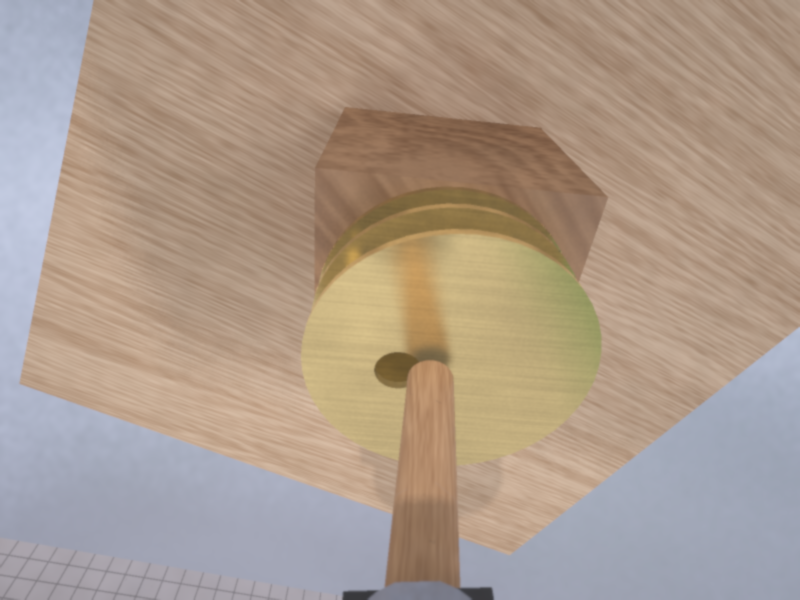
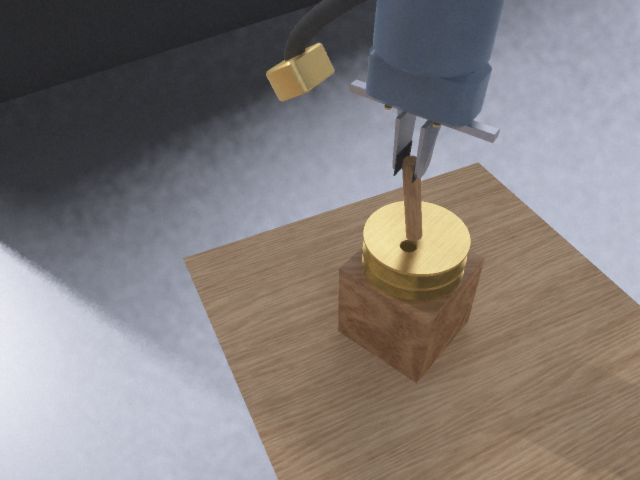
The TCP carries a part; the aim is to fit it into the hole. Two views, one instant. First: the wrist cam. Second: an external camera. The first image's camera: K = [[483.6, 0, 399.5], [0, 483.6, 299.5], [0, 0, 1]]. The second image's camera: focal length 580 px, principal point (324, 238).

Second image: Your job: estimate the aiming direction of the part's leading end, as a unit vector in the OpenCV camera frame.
[0.14, 0.71, 0.69]
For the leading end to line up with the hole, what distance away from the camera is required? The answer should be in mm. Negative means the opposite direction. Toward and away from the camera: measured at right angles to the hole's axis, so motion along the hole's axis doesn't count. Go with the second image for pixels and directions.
-8.4
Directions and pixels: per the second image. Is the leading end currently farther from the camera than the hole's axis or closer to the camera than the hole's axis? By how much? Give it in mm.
8.4 mm farther
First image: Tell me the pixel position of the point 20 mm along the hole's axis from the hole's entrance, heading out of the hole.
(397, 424)
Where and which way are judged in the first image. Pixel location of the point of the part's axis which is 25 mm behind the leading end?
(428, 440)
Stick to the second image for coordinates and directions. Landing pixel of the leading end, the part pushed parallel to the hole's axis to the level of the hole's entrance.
(413, 239)
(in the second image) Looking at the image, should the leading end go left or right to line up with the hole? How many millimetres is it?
3.4 mm left
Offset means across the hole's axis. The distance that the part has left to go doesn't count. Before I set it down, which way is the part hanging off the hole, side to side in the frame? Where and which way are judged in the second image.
Right
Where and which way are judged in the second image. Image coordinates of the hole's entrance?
(408, 246)
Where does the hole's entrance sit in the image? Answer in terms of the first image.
(398, 370)
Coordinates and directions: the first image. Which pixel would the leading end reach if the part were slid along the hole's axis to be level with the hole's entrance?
(430, 370)
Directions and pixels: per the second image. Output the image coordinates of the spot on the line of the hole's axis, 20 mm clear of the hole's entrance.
(410, 227)
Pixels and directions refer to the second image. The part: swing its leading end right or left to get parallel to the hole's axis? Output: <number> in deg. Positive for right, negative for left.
-7
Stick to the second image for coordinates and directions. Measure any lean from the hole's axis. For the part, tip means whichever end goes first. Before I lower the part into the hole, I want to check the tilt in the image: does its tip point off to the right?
Yes
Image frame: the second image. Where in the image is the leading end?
(414, 236)
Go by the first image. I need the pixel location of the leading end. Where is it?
(430, 377)
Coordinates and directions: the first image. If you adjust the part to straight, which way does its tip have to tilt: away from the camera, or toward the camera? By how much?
Toward the camera, 6 degrees
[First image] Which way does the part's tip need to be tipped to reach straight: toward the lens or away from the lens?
Toward the lens, by 6°.
